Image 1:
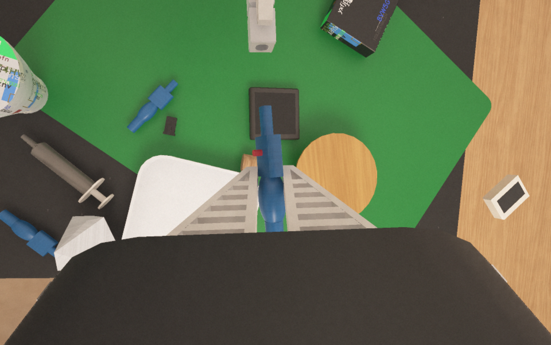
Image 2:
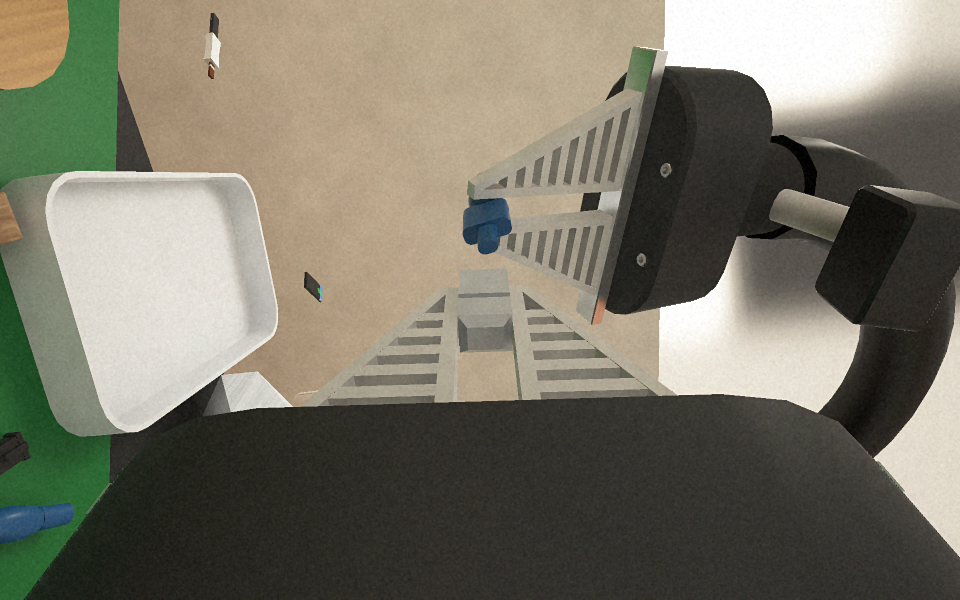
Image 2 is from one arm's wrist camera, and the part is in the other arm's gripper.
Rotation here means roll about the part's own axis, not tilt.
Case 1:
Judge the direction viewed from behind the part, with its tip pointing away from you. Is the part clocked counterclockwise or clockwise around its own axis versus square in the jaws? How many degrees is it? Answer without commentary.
clockwise, 23°
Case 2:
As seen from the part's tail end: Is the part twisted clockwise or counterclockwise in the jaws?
clockwise
